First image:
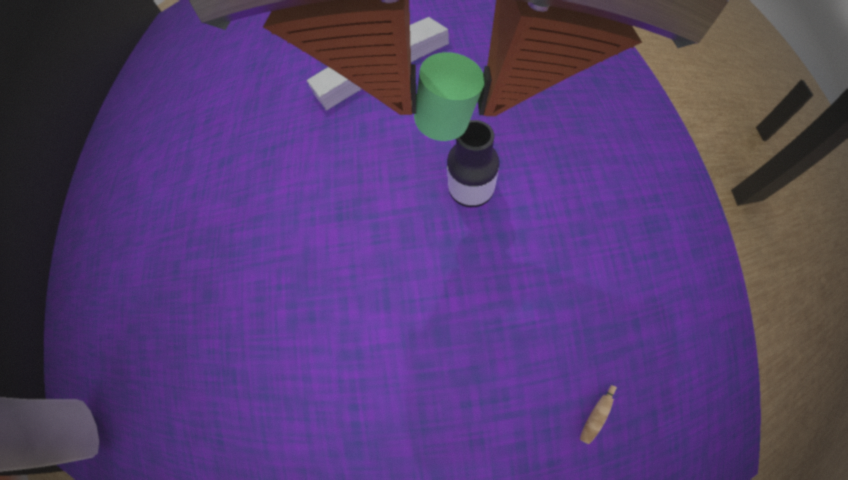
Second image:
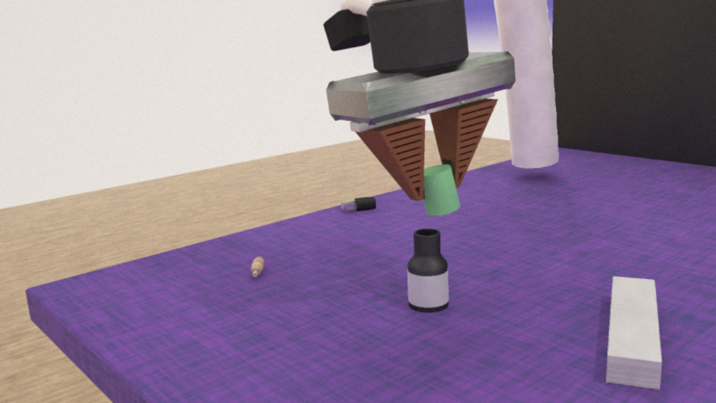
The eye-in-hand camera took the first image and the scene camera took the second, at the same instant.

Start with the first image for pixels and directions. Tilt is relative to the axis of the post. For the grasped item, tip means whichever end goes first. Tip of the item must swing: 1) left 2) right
2
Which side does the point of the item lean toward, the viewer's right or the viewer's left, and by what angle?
The viewer's left, 11°
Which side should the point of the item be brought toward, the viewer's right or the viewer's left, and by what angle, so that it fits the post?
The viewer's right, 11°
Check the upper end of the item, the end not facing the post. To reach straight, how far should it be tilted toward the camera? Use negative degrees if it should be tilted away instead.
-6°
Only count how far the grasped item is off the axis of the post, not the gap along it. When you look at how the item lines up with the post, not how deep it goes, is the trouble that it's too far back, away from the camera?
No
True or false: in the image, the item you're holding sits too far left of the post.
True
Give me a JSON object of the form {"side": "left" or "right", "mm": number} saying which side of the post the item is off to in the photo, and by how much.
{"side": "left", "mm": 15.4}
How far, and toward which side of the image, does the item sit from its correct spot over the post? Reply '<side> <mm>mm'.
left 15.4mm
